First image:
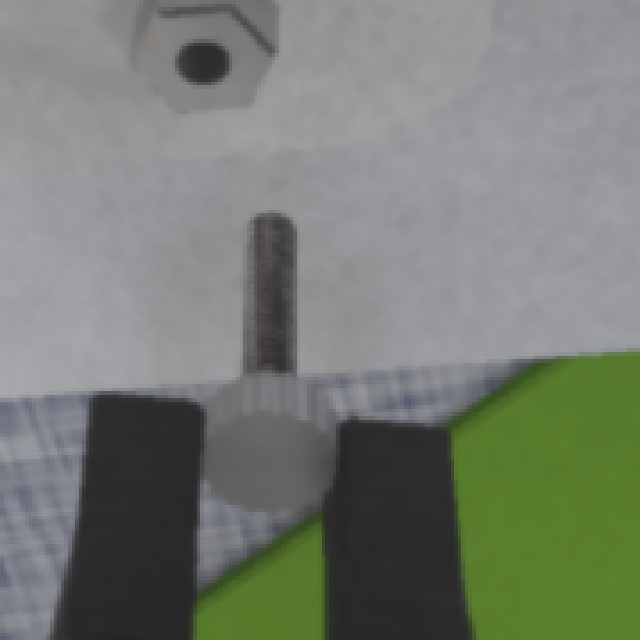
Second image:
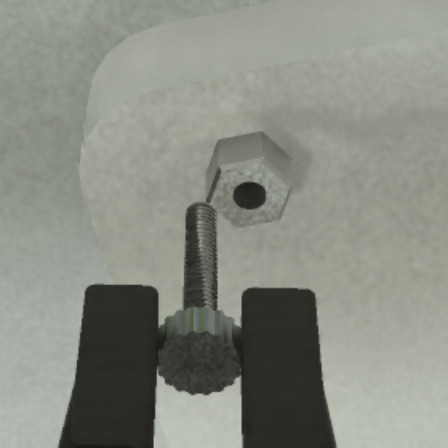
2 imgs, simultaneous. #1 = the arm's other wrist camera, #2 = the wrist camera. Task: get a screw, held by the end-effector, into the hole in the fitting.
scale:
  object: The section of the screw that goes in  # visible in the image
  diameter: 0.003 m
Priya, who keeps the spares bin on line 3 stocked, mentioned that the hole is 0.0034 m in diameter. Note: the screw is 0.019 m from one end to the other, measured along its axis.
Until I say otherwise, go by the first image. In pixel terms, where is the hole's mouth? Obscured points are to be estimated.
[203, 63]
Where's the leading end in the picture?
[271, 230]
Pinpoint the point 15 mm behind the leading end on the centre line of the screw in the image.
[269, 406]
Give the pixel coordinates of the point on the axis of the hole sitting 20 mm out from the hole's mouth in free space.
[186, 285]
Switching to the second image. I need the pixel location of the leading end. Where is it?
[201, 213]
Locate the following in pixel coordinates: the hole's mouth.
[249, 195]
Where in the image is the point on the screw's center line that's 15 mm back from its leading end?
[199, 326]
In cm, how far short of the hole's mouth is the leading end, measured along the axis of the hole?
0.94 cm
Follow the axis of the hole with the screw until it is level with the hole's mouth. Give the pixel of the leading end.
[201, 156]
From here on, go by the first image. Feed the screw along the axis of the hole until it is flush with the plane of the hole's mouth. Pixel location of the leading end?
[274, 131]
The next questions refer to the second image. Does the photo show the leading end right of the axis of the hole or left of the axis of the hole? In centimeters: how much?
left, 0.47 cm
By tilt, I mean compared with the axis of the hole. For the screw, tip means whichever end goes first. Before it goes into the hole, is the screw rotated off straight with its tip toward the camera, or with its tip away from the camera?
It's rotated with its tip toward the camera.
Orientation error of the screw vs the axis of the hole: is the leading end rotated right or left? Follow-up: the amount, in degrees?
0°
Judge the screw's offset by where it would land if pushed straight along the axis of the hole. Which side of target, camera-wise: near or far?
Near.
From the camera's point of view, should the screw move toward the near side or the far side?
Toward the far side.
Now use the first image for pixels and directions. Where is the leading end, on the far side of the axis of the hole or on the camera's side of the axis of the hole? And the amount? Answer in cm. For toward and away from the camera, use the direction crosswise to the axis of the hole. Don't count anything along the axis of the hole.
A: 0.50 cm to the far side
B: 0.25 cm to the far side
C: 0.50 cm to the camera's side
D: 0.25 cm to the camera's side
A
